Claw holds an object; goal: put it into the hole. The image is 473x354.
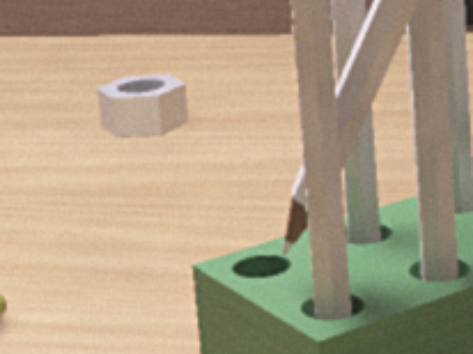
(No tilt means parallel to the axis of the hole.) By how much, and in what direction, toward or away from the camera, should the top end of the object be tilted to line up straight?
7° away from the camera

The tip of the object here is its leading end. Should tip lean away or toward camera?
toward

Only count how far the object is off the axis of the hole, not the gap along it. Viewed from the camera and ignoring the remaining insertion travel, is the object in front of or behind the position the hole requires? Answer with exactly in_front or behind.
in_front

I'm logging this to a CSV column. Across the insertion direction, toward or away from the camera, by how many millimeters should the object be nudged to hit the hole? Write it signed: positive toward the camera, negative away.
-13.1

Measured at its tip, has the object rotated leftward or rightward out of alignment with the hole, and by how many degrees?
Leftward, 26°

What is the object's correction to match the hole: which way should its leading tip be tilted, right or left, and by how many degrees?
Right, 26 degrees
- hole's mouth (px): (261, 266)
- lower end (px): (284, 253)
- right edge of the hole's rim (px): (291, 263)
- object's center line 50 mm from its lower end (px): (368, 63)
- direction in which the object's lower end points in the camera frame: [-0.37, 0.89, 0.27]
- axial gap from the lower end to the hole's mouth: 8.1 mm
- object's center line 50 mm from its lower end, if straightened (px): (267, 43)
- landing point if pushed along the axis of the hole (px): (286, 286)
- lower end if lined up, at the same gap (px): (258, 234)
